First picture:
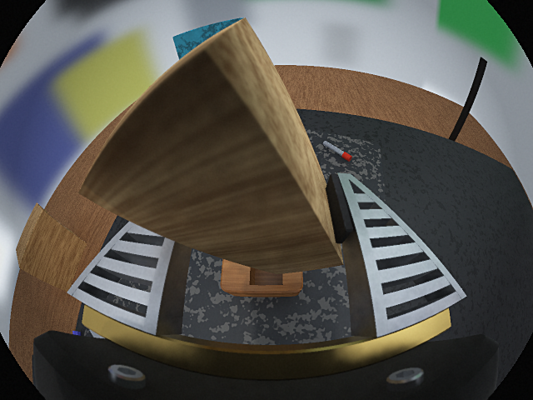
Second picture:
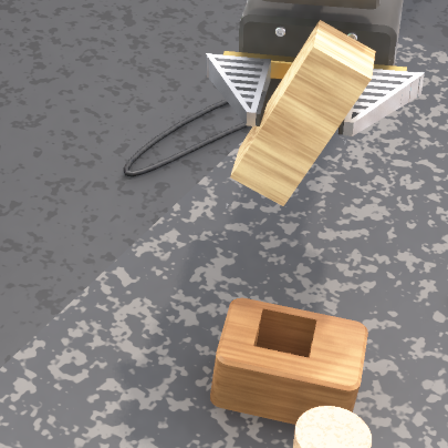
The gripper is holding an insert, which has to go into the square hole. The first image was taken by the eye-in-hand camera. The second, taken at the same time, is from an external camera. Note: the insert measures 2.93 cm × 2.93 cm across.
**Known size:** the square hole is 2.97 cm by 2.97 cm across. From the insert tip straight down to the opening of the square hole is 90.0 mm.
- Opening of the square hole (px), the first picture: (266, 269)
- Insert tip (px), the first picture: (306, 238)
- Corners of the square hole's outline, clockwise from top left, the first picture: (250, 254), (282, 253), (282, 284), (249, 285)
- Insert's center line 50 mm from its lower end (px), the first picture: (244, 175)
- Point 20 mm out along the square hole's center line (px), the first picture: (263, 263)
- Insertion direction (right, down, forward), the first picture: [0.10, 0.58, 0.81]
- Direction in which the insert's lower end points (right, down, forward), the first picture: [0.45, 0.44, 0.78]
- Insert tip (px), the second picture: (261, 176)
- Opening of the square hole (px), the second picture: (285, 332)
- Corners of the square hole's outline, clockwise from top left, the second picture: (262, 308), (316, 319), (309, 357), (253, 346)
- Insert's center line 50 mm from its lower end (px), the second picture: (314, 96)
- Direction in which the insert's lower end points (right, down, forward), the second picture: [-0.42, 0.65, 0.63]
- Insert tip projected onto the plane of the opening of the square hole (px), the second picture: (239, 310)
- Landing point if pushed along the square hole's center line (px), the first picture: (296, 278)
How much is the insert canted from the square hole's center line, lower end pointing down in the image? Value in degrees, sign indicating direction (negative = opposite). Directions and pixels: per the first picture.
-5.4
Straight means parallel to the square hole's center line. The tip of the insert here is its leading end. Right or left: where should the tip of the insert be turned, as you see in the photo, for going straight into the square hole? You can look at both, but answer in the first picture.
left
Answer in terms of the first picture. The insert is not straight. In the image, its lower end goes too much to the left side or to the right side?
right
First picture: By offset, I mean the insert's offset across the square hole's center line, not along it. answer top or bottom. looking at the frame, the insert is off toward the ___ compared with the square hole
bottom
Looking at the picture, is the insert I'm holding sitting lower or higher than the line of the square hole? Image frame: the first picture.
lower
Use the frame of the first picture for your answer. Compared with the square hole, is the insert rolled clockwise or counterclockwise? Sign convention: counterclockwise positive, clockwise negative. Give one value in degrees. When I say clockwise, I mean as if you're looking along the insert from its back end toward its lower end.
0.0
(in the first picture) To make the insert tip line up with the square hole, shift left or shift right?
Left
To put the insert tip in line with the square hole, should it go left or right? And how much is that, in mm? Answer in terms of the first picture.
Left, 27 mm
